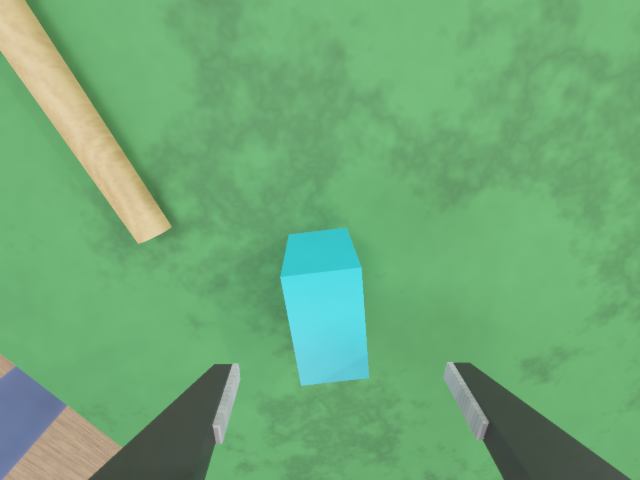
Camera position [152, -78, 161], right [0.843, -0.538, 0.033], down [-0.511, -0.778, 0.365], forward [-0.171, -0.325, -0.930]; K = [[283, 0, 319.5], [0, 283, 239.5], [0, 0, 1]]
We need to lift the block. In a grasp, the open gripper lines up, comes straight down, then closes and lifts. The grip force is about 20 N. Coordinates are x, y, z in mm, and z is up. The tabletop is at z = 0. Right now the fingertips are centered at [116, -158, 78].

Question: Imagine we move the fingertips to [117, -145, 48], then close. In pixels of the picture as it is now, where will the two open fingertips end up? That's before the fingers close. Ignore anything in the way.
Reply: [240, 301] and [409, 301]

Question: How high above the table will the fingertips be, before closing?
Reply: 48 mm

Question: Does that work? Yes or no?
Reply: Yes

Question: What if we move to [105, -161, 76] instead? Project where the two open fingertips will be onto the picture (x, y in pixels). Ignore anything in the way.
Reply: [225, 382] and [422, 380]

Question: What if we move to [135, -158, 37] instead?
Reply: [288, 290] and [444, 291]
